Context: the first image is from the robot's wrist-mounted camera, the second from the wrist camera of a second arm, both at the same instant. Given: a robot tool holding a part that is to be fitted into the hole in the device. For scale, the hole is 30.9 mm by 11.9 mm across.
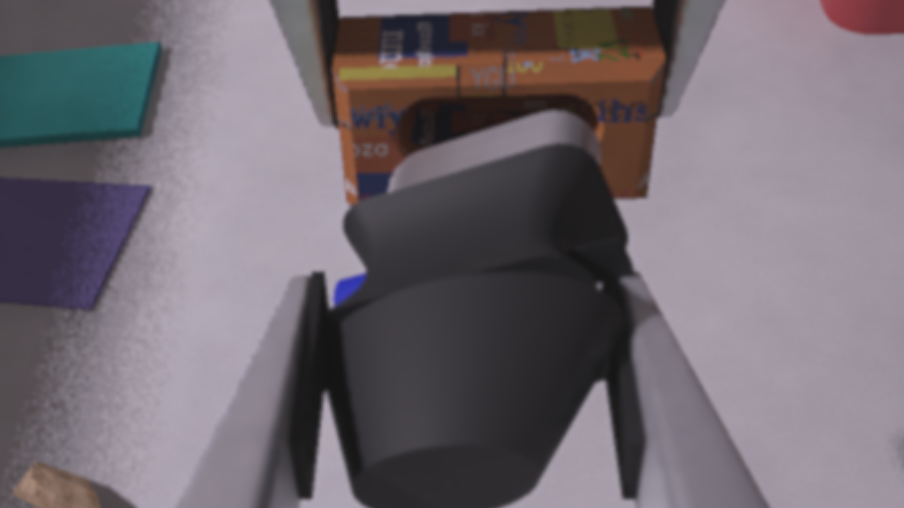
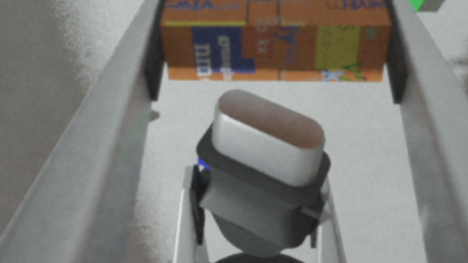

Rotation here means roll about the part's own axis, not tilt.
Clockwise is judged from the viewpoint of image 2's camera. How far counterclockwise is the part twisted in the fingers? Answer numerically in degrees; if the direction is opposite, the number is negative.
-23
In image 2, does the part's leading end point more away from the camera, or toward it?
Toward
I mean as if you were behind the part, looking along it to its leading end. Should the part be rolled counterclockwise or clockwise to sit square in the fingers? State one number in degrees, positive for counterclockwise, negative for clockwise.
-23
